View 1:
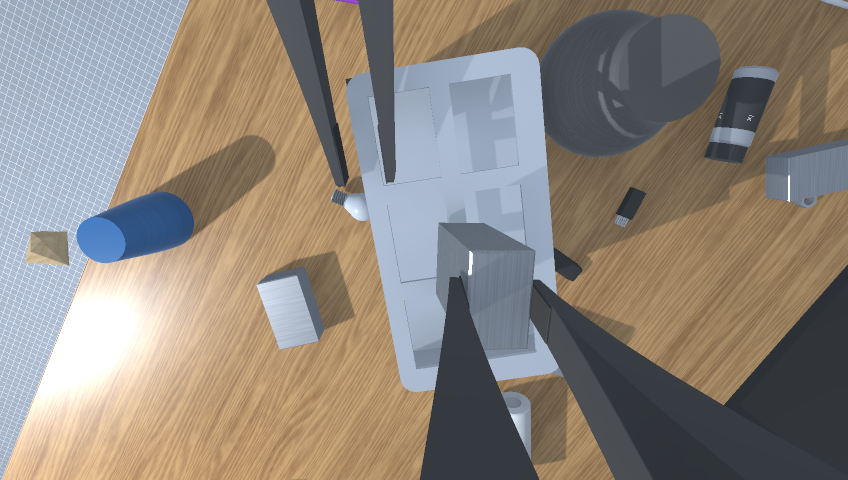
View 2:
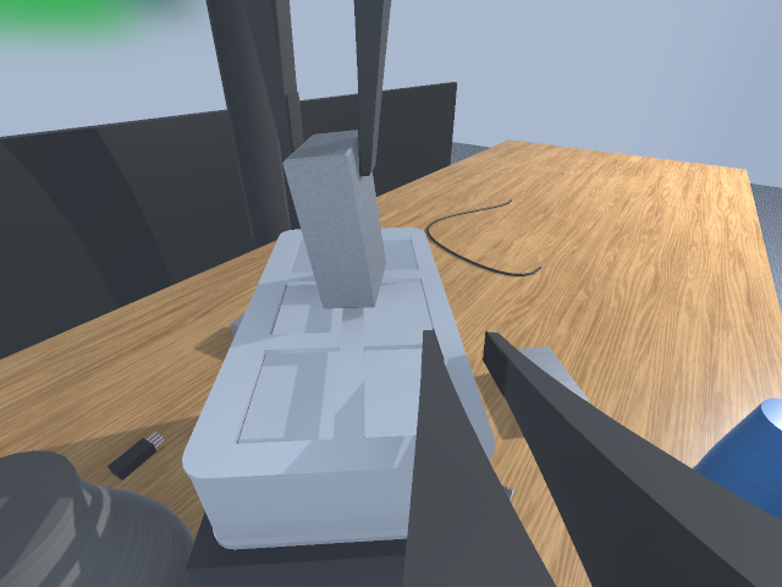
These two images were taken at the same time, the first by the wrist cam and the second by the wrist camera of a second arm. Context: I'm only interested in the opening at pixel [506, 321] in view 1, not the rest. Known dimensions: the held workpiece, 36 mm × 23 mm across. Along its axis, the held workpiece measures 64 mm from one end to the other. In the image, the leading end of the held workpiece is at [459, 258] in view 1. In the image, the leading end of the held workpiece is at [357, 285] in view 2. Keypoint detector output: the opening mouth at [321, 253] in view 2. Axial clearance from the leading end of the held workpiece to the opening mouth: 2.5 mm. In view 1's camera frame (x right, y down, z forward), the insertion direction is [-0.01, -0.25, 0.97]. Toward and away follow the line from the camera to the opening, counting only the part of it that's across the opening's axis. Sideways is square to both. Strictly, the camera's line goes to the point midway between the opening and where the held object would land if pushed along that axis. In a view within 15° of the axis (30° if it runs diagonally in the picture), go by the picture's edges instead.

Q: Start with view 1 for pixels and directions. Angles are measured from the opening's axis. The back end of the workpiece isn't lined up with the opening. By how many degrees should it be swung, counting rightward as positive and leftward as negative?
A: -8°
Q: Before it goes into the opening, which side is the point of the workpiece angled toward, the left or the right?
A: It's angled toward the left.
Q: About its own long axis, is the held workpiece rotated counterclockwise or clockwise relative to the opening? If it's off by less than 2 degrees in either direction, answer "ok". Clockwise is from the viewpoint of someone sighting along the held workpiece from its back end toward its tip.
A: clockwise
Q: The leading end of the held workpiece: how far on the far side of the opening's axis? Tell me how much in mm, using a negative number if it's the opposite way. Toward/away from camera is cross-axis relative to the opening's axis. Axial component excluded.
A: -43
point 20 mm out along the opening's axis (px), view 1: [515, 340]
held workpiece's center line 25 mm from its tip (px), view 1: [471, 271]
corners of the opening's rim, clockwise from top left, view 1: [475, 289], [529, 281], [536, 352], [484, 359]
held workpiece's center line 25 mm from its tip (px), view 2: [347, 237]
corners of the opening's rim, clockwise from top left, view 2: [300, 238], [348, 237], [345, 271], [289, 272]
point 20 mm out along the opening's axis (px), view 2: [317, 219]
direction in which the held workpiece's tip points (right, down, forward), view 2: [0.12, 0.81, 0.57]
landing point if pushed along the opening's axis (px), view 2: [357, 290]
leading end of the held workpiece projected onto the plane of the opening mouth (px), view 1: [458, 256]
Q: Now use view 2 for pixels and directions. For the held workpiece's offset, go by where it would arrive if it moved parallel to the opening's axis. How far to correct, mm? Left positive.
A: 17 mm
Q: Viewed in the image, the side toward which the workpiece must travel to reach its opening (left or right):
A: Left
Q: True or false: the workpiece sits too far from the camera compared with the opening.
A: False
